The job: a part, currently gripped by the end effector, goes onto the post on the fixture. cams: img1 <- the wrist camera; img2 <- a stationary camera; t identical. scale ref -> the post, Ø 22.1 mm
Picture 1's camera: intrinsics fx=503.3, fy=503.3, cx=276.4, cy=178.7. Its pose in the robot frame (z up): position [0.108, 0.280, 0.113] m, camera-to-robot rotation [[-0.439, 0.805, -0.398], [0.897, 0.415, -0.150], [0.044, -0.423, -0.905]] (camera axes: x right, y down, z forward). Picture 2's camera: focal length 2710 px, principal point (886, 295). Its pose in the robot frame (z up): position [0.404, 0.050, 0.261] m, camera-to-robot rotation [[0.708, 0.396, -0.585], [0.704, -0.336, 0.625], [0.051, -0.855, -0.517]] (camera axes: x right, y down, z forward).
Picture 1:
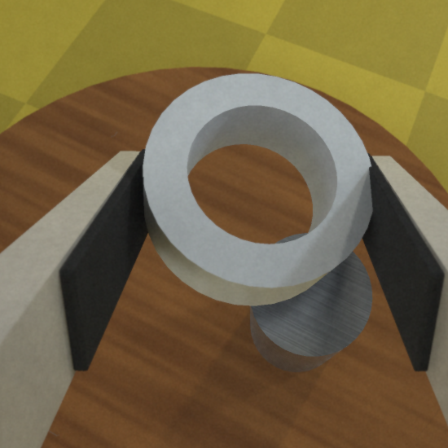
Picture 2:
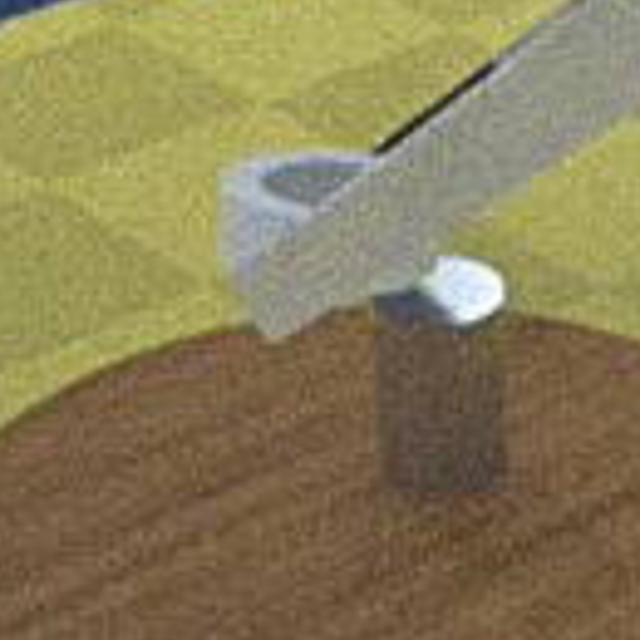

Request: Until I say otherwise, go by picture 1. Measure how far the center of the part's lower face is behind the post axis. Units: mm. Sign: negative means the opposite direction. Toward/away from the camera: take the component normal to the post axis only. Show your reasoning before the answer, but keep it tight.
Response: Picture 1: leading end at (249, 202), post at (311, 291)
Picture 2: leading end at (329, 258), post at (435, 291)
Let g be the gap along the axis, d the offset away from picture 1's camera, and s the offset to the right in picture 1
s ≈ -13.3 mm
In picture 1 it looks 8.6 mm out along the axis: 0.24 g + 0.93 d + 0.29 s = 8.6
In picture 2 it looks 6.1 mm out along the axis: 0.86 g + 0.31 d + 0.41 s = 6.1
Solving: g = 9.5 mm, d = 10.9 mm
Answer: 10.9
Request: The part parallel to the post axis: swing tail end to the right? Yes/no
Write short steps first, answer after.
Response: Leading end at (249, 202)
10 mm back along its center line: (260, 178)
If it were straight, that would be at (248, 178)
The difference has a component of 11.7 px to the right
At about 6.46 px/mm, that's 11.7 / 6.46 = 1.8 mm
Its tail end leans asin(1.8 / 10) = 10° that way, so its leading end points to the left
Answer: No
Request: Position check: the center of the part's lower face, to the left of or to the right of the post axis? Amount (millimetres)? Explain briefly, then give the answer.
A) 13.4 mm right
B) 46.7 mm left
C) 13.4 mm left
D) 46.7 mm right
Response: Leading end at (249, 202), post at (311, 291)
Gap along the axis ≈ 9.4 mm
Pushed straight on, it lands at (249, 221)
Its miss has a component of 72.5 px to the left
Scale that way ≈ 5.43 px/mm
Offset = 72.5 / 5.43 = 13.4 mm
Answer: C
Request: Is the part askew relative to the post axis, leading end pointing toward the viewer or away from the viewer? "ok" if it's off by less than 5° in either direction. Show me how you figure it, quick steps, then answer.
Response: Leading end at (249, 202)
10 mm back along its center line: (260, 178)
If it were straight, that would be at (248, 178)
The difference has a component of 2.0 px away from the viewer
At about 5.88 px/mm, that's 2.0 / 5.88 = 0.3 mm
Its tail end leans asin(0.3 / 10) = 2° that way, so its leading end points toward the viewer
Answer: ok
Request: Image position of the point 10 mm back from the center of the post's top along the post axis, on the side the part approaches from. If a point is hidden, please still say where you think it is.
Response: (317, 277)
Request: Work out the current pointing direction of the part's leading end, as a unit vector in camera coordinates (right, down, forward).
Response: [-0.23, 0.42, 0.88]
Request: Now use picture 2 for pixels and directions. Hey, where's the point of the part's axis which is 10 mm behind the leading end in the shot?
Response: (331, 200)
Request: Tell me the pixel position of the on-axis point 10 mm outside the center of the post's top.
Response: (433, 239)
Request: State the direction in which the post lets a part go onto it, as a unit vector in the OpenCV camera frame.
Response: [-0.05, 0.85, 0.52]
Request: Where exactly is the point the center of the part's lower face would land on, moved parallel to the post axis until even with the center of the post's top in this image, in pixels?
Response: (332, 307)
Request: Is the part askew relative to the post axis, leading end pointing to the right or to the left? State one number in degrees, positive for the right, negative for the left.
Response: -5
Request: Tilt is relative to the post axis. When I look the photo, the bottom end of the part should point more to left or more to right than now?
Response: right
